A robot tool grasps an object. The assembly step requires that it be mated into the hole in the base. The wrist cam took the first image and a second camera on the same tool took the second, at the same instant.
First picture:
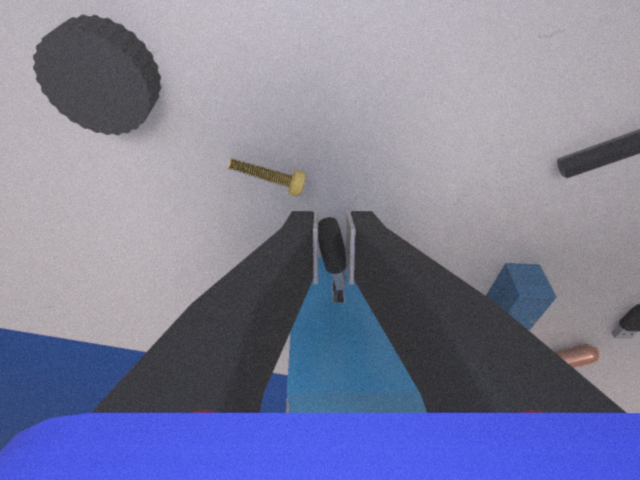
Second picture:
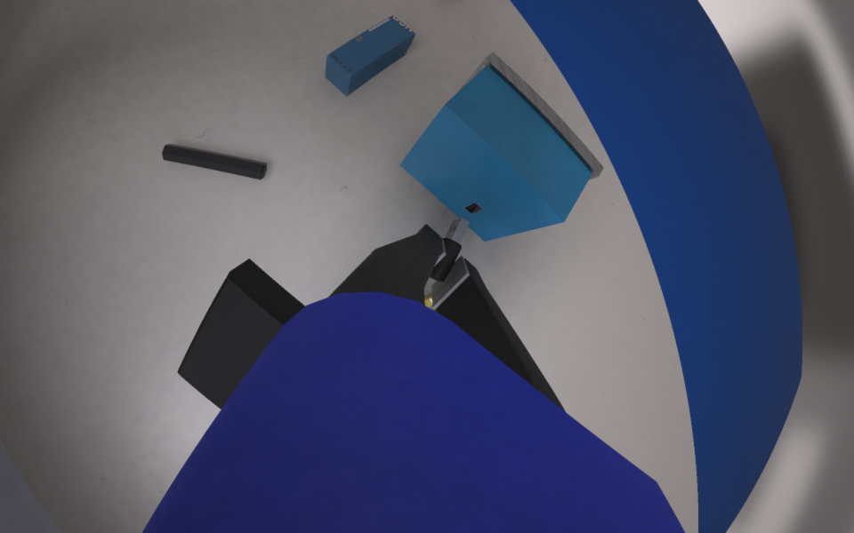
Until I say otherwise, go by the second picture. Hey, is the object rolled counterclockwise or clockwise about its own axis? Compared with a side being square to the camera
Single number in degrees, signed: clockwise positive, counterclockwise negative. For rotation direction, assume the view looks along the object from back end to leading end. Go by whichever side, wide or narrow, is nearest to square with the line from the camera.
16

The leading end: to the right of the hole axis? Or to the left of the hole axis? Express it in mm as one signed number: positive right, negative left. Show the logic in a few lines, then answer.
Leading end at (461, 220), hole at (473, 208)
Gap along the axis ≈ 9.4 mm
Pushed straight in, it lands at (472, 207)
Its miss has a component of 1.6 px left
Scale that way ≈ 2.04 px/mm
Offset = 1.6 / 2.04 = 0.8 mm
=> -0.8

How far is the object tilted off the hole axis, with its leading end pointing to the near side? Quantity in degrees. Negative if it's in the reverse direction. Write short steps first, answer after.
If it were straight, the object would be seen about 67° from end-on
It's seen about 74° from end-on
Its back end leans 74 - 67 = 7° to the far side, so its leading end points to the near side
=> 7

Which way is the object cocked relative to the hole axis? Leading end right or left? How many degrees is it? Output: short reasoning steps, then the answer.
Leading end at (461, 220)
30 mm back along its center line: (434, 276)
If it were straight, that would be at (424, 268)
The difference has a component of 12.5 px right
At about 2.17 px/mm, that's 12.5 / 2.17 = 5.8 mm
Its back end leans asin(5.8 / 30) = 11° that way, so its leading end points left
=> 11° left
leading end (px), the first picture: (341, 280)
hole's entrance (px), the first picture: (338, 291)
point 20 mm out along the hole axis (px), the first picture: (339, 263)
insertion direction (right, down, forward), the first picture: [0.00, 0.70, 0.71]
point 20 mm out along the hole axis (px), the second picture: (449, 238)
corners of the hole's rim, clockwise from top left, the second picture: (464, 207), (475, 202), (482, 209), (471, 214)
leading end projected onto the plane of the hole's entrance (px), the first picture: (340, 292)
